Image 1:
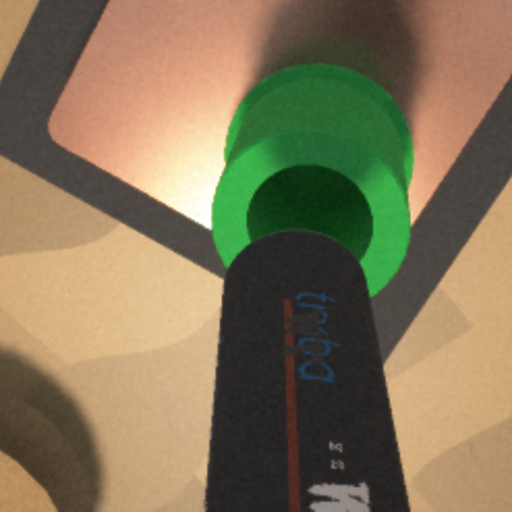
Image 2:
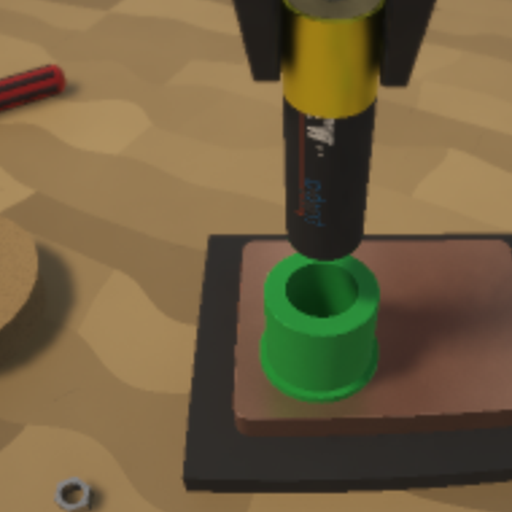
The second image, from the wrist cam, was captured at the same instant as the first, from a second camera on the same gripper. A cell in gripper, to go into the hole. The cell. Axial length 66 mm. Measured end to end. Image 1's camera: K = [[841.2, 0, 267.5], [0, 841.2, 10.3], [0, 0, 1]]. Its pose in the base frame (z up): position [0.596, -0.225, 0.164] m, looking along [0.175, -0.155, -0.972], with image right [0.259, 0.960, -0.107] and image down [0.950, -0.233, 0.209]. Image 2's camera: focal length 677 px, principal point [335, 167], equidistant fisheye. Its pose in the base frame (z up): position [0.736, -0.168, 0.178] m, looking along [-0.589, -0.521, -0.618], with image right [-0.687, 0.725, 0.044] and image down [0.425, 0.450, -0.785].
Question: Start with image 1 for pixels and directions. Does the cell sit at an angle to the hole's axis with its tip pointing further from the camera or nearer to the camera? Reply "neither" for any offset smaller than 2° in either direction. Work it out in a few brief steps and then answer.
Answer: Tip at [295, 291]
30 mm back along its center line: [305, 486]
If it were straight, that would be at [270, 464]
The difference has a component of 17.7 px further from the camera
At about 9.28 px/mm, that's 17.7 / 9.28 = 1.9 mm
Its back end leans asin(1.9 / 30) = 4° that way, so its tip points nearer to the camera
Answer: Nearer
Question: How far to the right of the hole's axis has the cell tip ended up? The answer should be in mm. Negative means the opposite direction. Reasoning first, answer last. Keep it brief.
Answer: Tip at [295, 291], hole at [309, 224]
Gap along the axis ≈ 19.7 mm
Pushed straight in, it lands at [305, 220]
Its miss has a component of 4.8 px to the left
Scale that way ≈ 6.72 px/mm
Offset = 4.8 / 6.72 = 0.7 mm
Answer: -0.7
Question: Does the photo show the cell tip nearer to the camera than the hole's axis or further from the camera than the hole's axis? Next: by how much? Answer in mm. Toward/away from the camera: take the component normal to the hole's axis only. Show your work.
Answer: Image 1: tip at [295, 291], hole at [309, 224]
Image 2: tip at [324, 231], hole at [321, 289]
Let g be the gap along the axis, d the offset away from image 1's camera, and s the offset to the right in image 1
s ≈ -0.7 mm
In image 1 it looks 8.4 mm out along the axis: 0.45 g + 0.9 d + 0.01 s = 8.4
In image 2 it looks 13.7 mm out along the axis: 0.66 g - 0.33 d - 0.67 s = 13.7
Solving: g = 19.8 mm, d = -0.5 mm
Answer: Nearer, 0.5 mm
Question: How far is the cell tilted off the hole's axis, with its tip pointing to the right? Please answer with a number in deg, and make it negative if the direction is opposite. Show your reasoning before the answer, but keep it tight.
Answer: Tip at [295, 291]
30 mm back along its center line: [305, 486]
If it were straight, that would be at [270, 464]
The difference has a component of 37.5 px to the right
At about 10.92 px/mm, that's 37.5 / 10.92 = 3.4 mm
Its back end leans asin(3.4 / 30) = 7° that way, so its tip points to the left
Answer: -7
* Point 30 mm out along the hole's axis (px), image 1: [294, 343]
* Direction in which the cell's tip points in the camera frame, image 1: [0.00, -0.28, 0.96]
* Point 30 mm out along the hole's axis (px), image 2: [325, 201]
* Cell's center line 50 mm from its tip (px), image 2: [331, 61]
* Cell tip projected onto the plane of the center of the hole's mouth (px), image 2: [322, 286]
